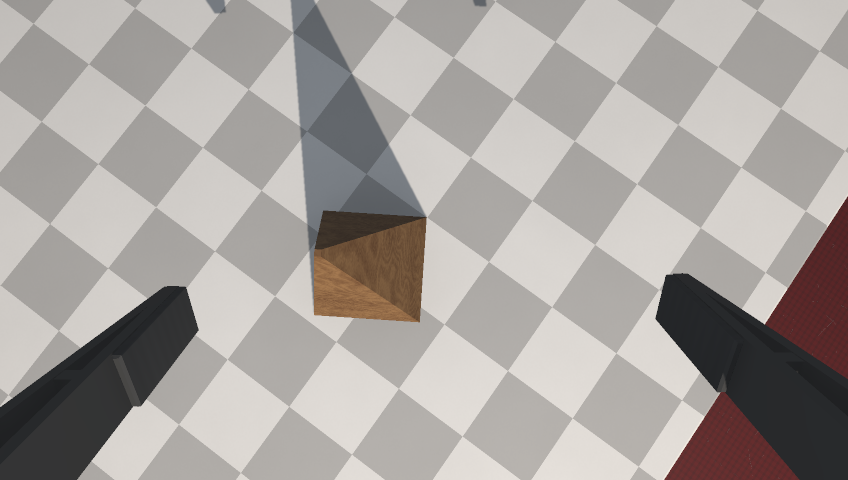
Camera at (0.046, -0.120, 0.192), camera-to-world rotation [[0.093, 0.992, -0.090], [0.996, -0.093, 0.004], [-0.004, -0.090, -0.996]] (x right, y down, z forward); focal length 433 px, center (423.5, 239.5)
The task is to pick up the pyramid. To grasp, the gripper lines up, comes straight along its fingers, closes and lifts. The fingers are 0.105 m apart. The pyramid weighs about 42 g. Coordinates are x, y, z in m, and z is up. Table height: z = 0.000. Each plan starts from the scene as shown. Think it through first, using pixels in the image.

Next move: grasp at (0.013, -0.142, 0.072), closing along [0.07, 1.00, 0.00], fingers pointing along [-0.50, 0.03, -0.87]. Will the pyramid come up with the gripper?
Open fingertips: (149, 171) and (523, 162)
Their height above the table: 0.072 m
Way in: clear.
Between the pads: nothing. They close 0.004 m to the side of it.
Answer: No

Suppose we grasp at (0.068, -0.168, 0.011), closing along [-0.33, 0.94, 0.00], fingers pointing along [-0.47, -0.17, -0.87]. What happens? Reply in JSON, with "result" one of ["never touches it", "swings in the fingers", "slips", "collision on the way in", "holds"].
Open fingertips: (194, 396) and (428, 288)
Their height above the table: 0.011 m
Way in: clear.
The fingers overlap it by 0.016 m from their tips.
They meet a corner or a slope.
That's too steep for friction to hold.
Answer: {"result": "slips"}

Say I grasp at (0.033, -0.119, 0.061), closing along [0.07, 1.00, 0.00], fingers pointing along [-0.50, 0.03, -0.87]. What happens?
Open fingertips: (251, 239) and (598, 230)
Their height above the table: 0.061 m
Way in: clear.
The fingers overlap it by 0.028 m from their tips.
Width at the pads: 0.018 m
Once gripped, the pads press on it about 15° from head-on.
Weight: about 42 g
Center of mass: (362, 263)
The pads can hold that.
Answer: It's held firmly, and lifts cleanly.

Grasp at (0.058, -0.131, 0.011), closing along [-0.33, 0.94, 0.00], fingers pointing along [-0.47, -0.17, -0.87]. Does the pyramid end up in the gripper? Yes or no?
Open fingertips: (283, 363) and (515, 255)
Their height above the table: 0.011 m
Way in: clear.
The fingers overlap it by 0.012 m from their tips.
They meet a corner or a slope.
That's too steep for friction to hold.
Answer: No

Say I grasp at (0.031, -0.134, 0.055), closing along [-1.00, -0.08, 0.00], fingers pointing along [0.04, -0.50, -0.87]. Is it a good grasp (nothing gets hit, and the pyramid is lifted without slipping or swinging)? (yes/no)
Open fingertips: (350, 77) and (405, 401)
Their height above the table: 0.055 m
Way in: clear.
The fingers overlap it by 0.008 m from their tips.
Width at the pads: 0.019 m
Once gripped, the pads press on it about 20° from head-on.
Weight: about 42 g
Center of mass: (362, 263)
The pads can hold that.
Answer: yes
